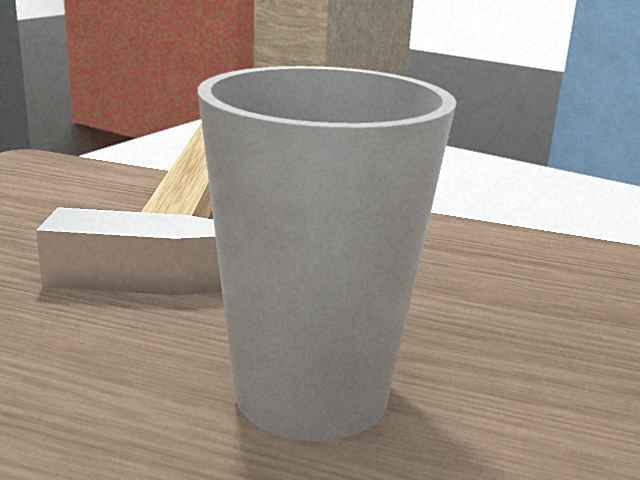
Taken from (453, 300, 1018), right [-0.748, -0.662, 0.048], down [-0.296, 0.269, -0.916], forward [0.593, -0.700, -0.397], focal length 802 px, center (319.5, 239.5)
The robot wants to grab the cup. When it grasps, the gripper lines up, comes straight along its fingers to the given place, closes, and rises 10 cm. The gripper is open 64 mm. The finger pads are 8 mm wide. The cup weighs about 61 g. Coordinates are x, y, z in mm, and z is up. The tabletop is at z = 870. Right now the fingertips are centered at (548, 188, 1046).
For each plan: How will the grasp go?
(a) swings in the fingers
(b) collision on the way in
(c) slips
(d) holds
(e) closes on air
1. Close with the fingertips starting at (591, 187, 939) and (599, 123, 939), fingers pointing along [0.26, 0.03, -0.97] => d
